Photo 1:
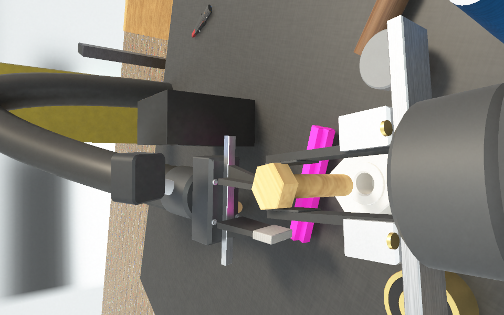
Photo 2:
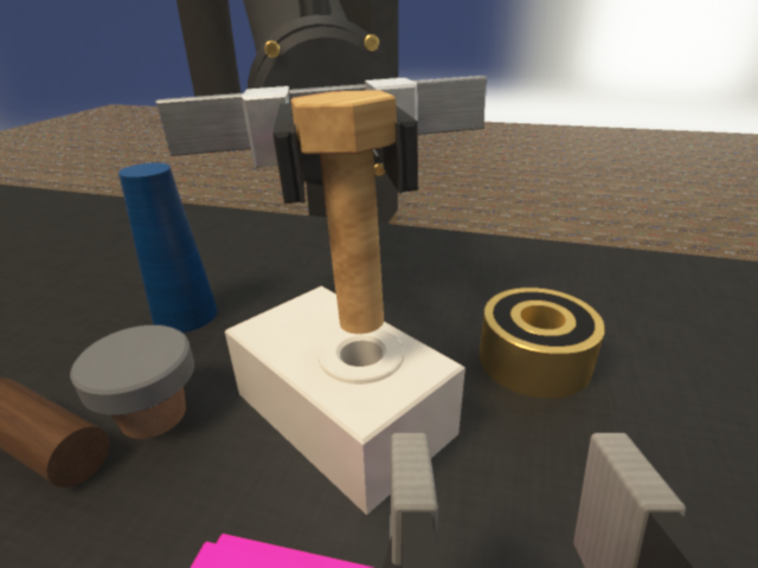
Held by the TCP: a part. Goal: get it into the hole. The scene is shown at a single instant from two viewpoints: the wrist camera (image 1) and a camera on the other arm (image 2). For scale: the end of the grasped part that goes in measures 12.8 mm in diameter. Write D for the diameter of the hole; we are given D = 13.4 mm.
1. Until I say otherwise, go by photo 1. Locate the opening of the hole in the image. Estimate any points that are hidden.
(363, 183)

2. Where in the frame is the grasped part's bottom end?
(344, 185)

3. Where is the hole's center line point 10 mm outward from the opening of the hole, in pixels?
(353, 184)

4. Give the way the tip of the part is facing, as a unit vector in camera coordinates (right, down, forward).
[0.80, 0.04, 0.60]

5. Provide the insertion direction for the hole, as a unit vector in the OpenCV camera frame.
[0.83, 0.00, 0.56]

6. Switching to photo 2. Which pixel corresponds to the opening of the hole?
(361, 350)

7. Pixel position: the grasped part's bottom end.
(361, 321)

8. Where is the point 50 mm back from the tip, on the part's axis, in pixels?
(345, 142)

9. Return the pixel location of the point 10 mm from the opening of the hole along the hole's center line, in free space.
(359, 323)

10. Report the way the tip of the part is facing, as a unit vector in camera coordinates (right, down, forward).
[0.05, 0.87, 0.50]

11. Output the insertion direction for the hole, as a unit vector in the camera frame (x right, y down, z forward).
[0.01, 0.85, 0.53]

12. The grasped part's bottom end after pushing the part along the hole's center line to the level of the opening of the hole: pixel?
(363, 358)

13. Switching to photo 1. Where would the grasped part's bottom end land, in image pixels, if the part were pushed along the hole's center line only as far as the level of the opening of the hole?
(358, 184)

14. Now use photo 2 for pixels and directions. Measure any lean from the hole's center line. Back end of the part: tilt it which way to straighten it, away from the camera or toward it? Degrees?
Toward the camera, 2.3°

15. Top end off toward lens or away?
away

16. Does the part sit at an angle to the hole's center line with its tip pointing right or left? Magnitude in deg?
right, 2.1°

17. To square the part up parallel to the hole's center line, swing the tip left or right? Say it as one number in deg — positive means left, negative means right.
2.1

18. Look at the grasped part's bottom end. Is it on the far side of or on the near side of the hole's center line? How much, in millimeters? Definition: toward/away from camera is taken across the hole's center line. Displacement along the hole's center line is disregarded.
near side, 3.8 mm
